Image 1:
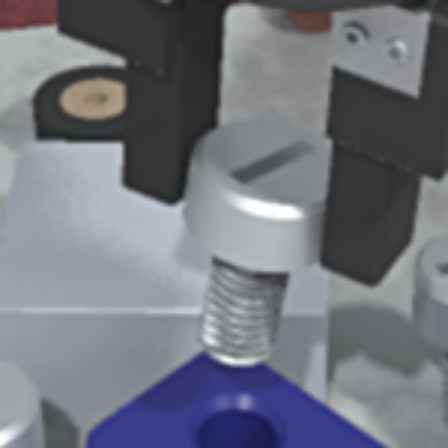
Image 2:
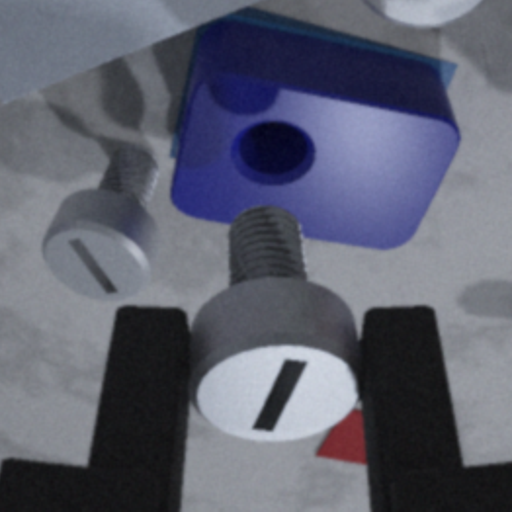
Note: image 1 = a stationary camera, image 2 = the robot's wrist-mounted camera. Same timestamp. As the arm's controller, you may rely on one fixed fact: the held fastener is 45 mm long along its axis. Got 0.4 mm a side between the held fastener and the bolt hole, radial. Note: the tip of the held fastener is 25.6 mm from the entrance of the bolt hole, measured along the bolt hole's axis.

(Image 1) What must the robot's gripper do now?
Swing the held fastener's back end 6° left and 3° closer to the camera, pivoting on its tip. Move the held fastener 2 mm right. Then guide it straight in.
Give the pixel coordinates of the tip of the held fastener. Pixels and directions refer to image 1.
(235, 341)
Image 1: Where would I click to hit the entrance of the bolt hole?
(238, 429)
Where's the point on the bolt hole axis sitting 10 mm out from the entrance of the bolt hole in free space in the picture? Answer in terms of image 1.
(240, 396)
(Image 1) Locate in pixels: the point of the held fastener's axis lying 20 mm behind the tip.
(251, 264)
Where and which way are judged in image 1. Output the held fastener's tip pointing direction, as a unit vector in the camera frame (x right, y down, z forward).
[-0.20, 0.74, 0.64]
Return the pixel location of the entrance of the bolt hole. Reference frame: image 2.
(273, 154)
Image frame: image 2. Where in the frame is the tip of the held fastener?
(264, 231)
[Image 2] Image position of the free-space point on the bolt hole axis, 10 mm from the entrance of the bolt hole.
(273, 181)
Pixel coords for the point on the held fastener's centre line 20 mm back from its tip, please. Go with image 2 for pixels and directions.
(269, 296)
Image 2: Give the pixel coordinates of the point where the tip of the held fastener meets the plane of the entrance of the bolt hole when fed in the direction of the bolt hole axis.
(265, 156)
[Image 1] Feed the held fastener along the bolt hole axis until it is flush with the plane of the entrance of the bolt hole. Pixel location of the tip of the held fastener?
(228, 429)
